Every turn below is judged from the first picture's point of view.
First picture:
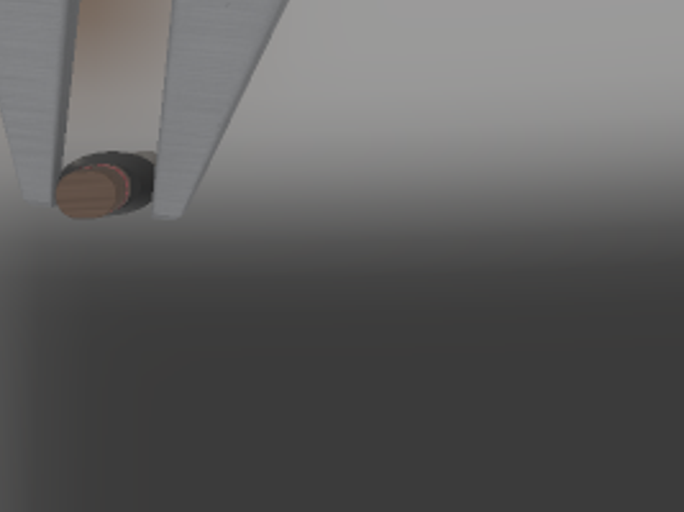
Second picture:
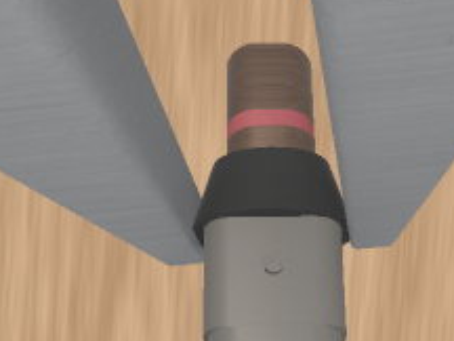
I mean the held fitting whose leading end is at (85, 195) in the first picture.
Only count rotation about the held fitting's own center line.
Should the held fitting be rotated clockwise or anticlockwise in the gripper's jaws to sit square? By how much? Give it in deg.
Clockwise, 9 degrees

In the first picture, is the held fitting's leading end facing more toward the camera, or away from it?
Toward
